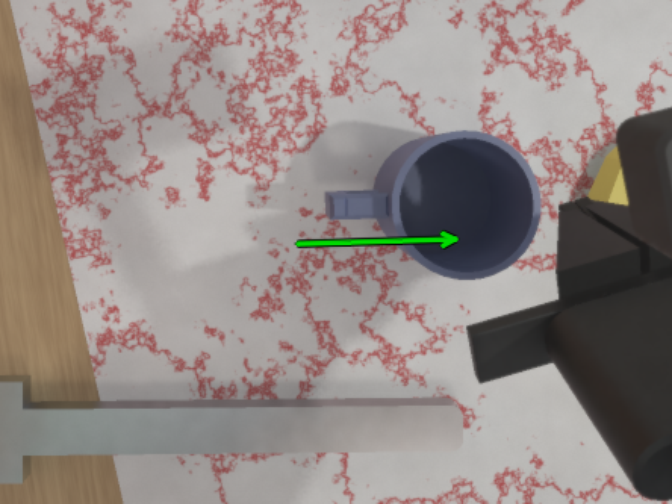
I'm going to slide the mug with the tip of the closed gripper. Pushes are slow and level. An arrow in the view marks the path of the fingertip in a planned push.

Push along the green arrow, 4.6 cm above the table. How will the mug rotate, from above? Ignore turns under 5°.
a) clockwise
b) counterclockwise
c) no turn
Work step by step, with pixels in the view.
The push goes from (298, 243) to (454, 239).
In the view, it goes mostly right.
The center of mass is at (434, 200). Projected to the push's height, it's at (438, 202).
The push's line passes below the center of mass.
Pushing right, below the center of mass, turns it counterclockwise.
Answer: b
